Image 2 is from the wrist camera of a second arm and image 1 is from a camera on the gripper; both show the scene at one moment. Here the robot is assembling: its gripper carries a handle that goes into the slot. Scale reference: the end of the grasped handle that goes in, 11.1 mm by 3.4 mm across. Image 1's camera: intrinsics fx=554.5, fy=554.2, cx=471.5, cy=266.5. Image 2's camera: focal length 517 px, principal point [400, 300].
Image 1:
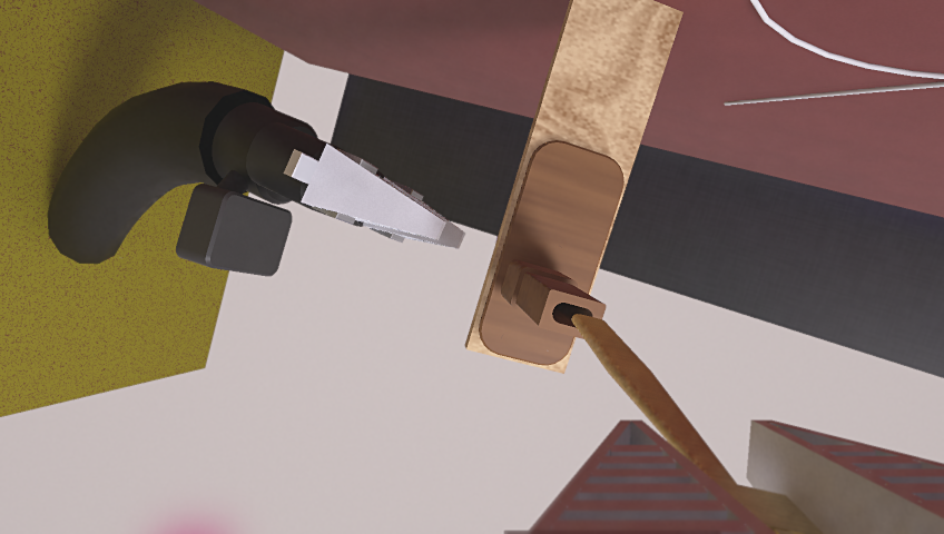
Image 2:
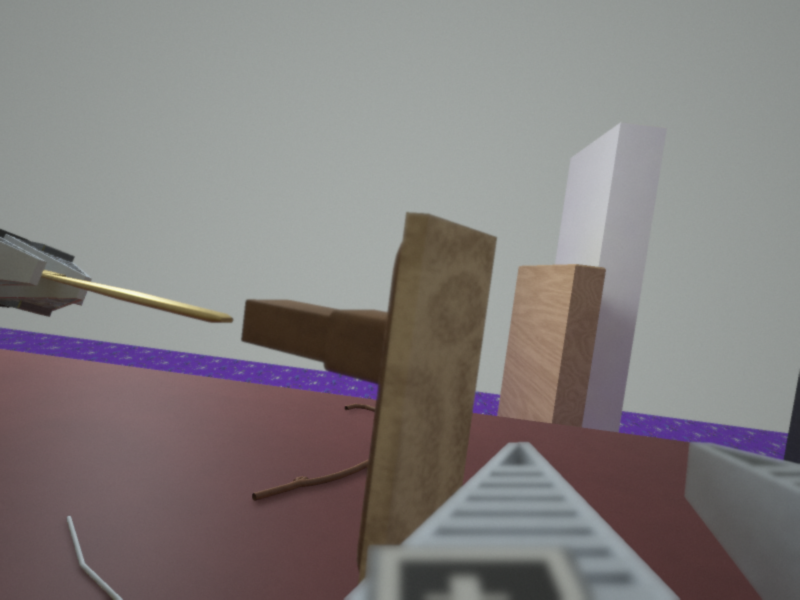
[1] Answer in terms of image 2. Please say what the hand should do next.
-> Swing the handle's rear end 8° away from the camera, pivoting on its leading end. Roll it 3° clockwise, as seen from its rear end. Move the handle 3 mm up in the image and 2 mm away from the camera. Then push it straight in.
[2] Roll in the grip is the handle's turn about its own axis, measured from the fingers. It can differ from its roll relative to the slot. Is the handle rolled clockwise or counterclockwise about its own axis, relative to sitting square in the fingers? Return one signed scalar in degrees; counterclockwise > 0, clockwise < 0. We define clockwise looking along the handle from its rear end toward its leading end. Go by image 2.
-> -13
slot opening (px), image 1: [572, 315]
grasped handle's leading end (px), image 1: [586, 318]
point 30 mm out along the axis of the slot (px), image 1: [605, 340]
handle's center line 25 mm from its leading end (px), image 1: [604, 341]
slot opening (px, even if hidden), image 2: [267, 319]
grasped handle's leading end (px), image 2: [227, 320]
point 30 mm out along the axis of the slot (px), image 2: [208, 306]
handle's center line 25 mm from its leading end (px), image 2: [174, 307]
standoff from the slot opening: 17 mm
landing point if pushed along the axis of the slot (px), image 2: [261, 328]
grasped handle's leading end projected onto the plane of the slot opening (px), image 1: [569, 306]
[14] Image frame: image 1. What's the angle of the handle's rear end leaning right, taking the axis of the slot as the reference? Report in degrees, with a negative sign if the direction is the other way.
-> -8
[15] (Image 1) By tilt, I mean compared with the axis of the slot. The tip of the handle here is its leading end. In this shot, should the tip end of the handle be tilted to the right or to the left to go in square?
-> It should be tilted to the left.
